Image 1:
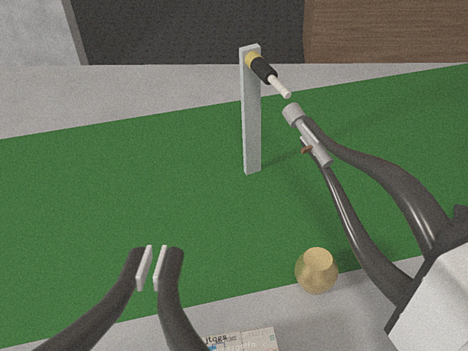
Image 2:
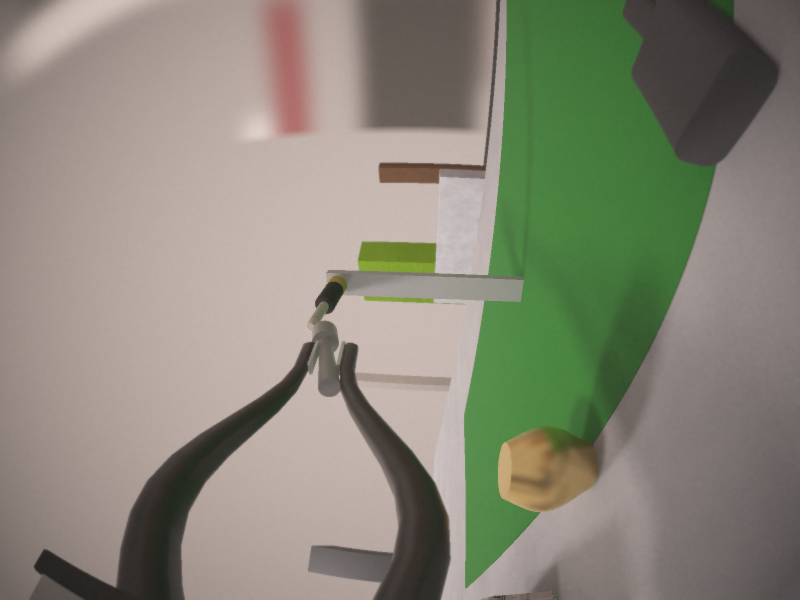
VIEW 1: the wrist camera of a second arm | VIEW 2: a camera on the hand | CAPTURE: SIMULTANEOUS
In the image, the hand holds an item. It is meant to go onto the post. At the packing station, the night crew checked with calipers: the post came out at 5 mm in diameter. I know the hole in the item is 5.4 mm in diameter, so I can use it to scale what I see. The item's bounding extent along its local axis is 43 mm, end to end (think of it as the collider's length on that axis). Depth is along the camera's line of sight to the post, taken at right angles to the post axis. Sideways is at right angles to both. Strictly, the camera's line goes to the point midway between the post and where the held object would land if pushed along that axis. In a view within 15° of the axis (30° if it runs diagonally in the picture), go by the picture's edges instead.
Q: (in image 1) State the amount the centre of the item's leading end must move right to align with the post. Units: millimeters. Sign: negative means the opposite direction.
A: 4.6

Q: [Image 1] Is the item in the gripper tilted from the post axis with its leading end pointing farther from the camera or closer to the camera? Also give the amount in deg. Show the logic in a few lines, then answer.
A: If it were straight, the item would be seen about 45° from end-on
It's seen about 62° from end-on
Its rear end leans 62 - 45 = 17° farther from the camera, so its leading end points closer to the camera
Answer: closer, 17 deg

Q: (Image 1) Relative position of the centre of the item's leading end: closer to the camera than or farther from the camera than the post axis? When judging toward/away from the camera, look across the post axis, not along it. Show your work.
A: Image 1: leading end at [289, 108], post at [288, 95]
Image 2: leading end at [324, 332], post at [310, 327]
Let g be the gap along the axis, d the offset away from image 1's camera, and s the offset to the right in image 1
s ≈ -4.6 mm
In image 1 it looks 6.2 mm out along the axis: 0.69 g + 0.73 d + 0.01 s = 6.2
In image 2 it looks -1.4 mm out along the axis: 0.57 g - 0.78 d - 0.28 s = -1.4
Solving: g = 3.0 mm, d = 5.7 mm
Answer: farther
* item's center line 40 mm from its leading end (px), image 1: [325, 159]
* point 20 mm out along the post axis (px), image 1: [305, 113]
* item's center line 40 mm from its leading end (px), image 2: [329, 382]
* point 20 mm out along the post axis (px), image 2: [295, 350]
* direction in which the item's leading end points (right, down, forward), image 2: [-0.21, -0.32, 0.93]
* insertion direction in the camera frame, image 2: [0.11, -0.39, 0.91]
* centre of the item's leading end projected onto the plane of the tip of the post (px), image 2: [326, 328]
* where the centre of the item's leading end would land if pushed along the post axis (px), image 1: [287, 106]

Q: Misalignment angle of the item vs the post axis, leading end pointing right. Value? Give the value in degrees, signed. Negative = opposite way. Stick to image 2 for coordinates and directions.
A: -13

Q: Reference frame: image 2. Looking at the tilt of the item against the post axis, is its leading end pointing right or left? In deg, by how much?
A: left, 13 deg

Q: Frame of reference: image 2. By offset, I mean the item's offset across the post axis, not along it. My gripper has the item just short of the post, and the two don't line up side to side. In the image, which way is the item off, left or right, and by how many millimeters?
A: Right, 6.4 mm

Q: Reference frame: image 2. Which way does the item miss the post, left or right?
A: right

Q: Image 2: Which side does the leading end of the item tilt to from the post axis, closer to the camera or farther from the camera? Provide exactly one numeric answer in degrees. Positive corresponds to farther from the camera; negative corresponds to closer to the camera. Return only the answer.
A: 13

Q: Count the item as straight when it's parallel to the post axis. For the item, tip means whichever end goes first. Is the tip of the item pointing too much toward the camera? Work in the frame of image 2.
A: No
